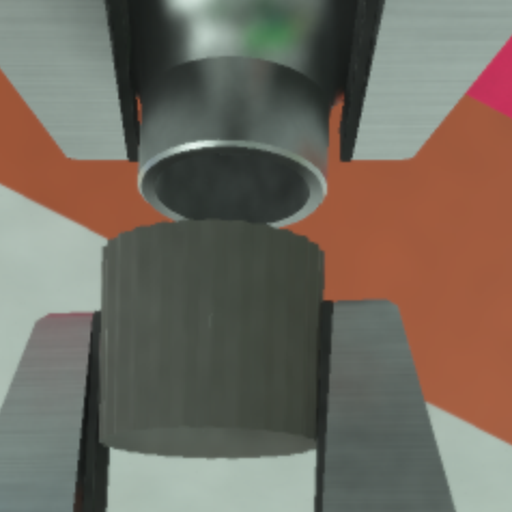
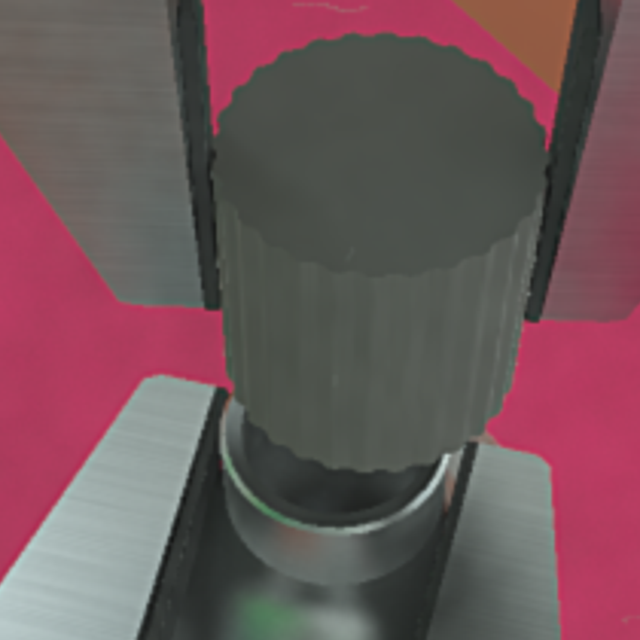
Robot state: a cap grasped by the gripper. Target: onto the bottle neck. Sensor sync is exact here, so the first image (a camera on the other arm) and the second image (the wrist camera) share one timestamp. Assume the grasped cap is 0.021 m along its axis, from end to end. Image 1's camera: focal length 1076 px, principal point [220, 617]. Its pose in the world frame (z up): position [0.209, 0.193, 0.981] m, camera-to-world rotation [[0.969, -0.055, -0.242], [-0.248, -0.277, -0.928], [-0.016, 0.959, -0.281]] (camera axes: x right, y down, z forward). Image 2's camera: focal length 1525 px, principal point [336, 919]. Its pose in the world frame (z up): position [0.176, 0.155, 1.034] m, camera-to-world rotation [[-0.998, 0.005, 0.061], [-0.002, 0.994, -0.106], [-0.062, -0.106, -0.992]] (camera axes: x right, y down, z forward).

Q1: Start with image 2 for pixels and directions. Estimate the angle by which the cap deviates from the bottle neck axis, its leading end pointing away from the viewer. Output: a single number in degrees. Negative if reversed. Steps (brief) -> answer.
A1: Leading end at [370, 356]
20 mm back along its center line: [380, 158]
If it were straight, that would be at [380, 179]
The difference has a component of 21.7 px away from the viewer
At about 10.96 px/mm, that's 21.7 / 10.96 = 2.0 mm
Its back end leans asin(2.0 / 20) = 6° that way, so its leading end points toward the viewer
Final answer: -6
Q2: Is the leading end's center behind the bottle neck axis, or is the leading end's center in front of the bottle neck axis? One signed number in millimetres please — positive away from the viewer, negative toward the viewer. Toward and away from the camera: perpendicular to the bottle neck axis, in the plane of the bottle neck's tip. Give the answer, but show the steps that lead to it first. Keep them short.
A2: Image 2: leading end at [370, 356], bottle neck at [336, 430]
Image 1: leading end at [213, 257], bottle neck at [231, 192]
Let g be the gap along the axis, d the offset away from image 2's camera, and s the offset to the right in image 2
s ≈ 2.7 mm
In image 2 it looks 6.2 mm out along the axis: 0.57 g + 0.82 d - 0.01 s = 6.2
In image 1 it looks 6.9 mm out along the axis: 0.9 g + 0.42 d + 0.1 s = 6.9
Solving: g = 5.7 mm, d = 3.7 mm
Final answer: 3.7
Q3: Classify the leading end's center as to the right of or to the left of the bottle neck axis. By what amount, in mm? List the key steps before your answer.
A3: Leading end at [370, 356], bottle neck at [336, 430]
Gap along the axis ≈ 5.6 mm
Pushed straight on, it lands at [367, 396]
Its miss has a component of 30.0 px to the right
Scale that way ≈ 11.21 px/mm
Offset = 30.0 / 11.21 = 2.7 mm
Final answer: right, 2.7 mm
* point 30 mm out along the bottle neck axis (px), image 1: [220, 465]
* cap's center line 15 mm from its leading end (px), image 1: [211, 392]
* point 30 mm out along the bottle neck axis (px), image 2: [343, 172]
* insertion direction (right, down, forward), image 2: [-0.02, 0.30, 0.95]
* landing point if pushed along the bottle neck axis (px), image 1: [215, 209]
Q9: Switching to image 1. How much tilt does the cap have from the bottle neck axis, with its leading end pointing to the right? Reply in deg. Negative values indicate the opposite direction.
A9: -2
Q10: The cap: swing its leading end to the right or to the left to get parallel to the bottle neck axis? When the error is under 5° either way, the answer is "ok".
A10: ok
